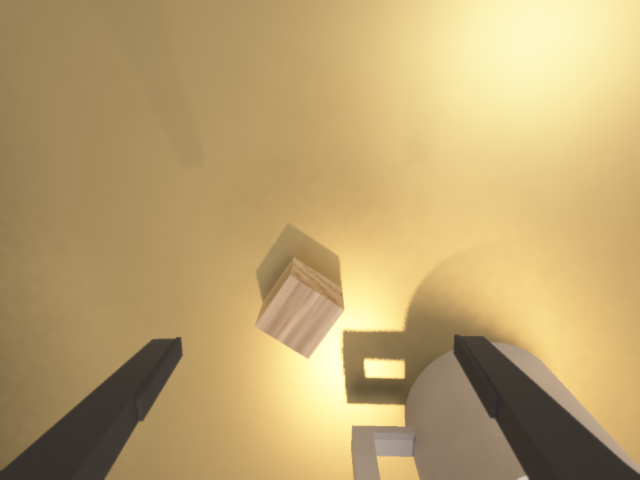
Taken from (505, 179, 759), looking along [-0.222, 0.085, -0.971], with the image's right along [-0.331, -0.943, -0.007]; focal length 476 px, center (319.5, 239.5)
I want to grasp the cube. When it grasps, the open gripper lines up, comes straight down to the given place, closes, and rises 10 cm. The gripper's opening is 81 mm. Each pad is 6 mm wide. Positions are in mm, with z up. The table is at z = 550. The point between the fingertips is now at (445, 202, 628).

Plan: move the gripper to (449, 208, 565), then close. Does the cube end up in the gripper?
No

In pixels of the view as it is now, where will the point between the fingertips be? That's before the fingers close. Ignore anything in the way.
(302, 274)

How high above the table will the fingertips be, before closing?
15 mm

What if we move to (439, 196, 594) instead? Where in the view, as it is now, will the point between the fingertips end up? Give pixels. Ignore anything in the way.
(340, 312)

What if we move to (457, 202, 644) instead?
(301, 330)
